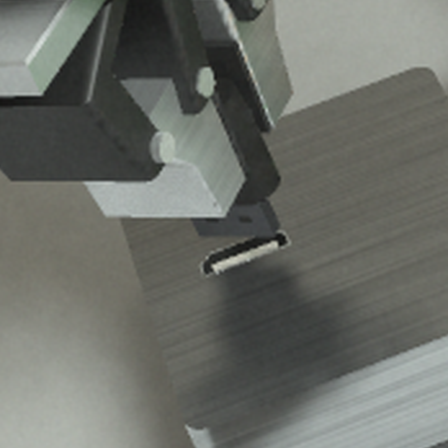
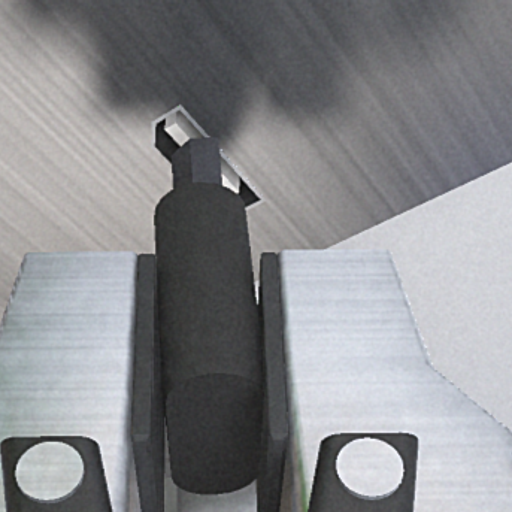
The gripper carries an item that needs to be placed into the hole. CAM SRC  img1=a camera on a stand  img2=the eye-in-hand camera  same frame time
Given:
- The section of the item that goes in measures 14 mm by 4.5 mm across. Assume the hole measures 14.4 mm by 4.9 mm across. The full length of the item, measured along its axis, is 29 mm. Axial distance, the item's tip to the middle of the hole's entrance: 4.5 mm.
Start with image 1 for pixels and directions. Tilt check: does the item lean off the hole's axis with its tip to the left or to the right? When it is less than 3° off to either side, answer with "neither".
Right
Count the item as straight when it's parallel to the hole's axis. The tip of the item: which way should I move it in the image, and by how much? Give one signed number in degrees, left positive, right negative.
4°
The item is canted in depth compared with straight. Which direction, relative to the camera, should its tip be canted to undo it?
Toward the camera
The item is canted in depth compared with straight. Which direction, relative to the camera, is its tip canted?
Away from the camera
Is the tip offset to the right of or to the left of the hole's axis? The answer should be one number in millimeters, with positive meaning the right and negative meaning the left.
1.1
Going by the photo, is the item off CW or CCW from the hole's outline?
It's off 36° CW.
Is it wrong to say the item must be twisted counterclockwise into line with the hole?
No
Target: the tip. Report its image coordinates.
(242, 228)
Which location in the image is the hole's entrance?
(243, 251)
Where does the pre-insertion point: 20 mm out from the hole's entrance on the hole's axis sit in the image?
(208, 156)
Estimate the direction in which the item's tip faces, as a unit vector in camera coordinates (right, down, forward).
[0.26, 0.72, 0.64]
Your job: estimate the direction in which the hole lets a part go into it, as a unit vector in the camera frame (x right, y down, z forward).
[0.21, 0.78, 0.59]
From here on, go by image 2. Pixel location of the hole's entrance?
(203, 167)
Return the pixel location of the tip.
(195, 190)
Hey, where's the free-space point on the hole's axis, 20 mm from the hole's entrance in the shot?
(197, 313)
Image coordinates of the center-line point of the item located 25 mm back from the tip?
(211, 395)
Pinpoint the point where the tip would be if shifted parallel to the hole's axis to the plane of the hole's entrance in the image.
(196, 160)
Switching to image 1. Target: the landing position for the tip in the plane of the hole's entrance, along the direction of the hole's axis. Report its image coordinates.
(249, 248)
